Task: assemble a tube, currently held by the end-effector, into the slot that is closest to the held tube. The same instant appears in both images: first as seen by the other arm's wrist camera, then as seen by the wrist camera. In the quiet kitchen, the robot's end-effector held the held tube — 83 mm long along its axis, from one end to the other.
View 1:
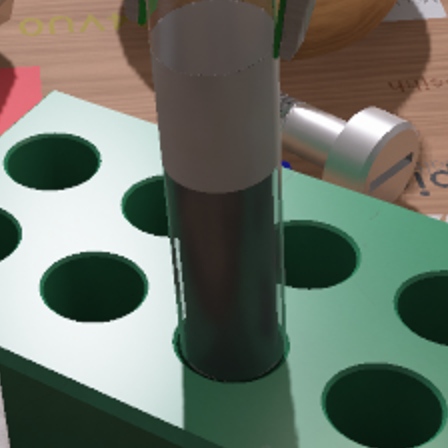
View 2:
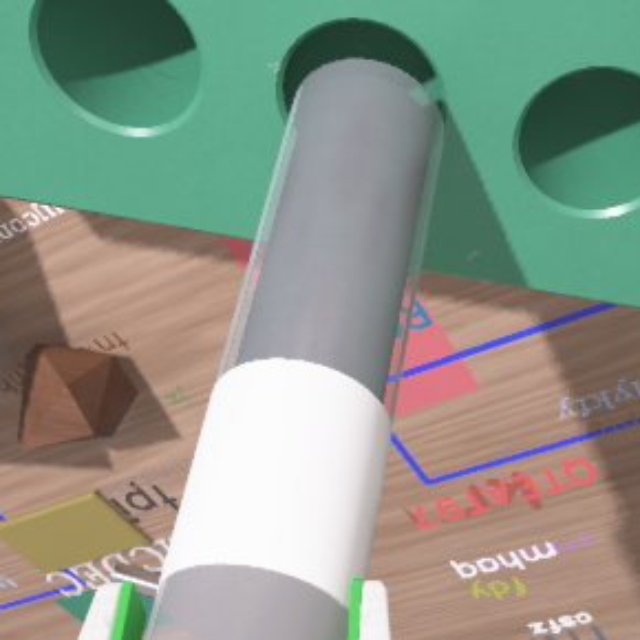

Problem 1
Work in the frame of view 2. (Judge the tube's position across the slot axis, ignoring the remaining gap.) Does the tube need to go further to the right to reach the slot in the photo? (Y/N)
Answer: N

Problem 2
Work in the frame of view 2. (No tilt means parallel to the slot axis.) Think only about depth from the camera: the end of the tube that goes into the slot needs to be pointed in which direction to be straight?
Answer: Away from the camera

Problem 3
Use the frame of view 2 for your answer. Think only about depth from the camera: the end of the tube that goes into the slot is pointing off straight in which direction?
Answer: Toward the camera

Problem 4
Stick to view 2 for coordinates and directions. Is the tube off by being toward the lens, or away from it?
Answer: Away from the lens, 1.2 mm.

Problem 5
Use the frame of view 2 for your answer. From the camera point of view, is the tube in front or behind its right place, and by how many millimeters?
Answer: Behind, 1.2 mm
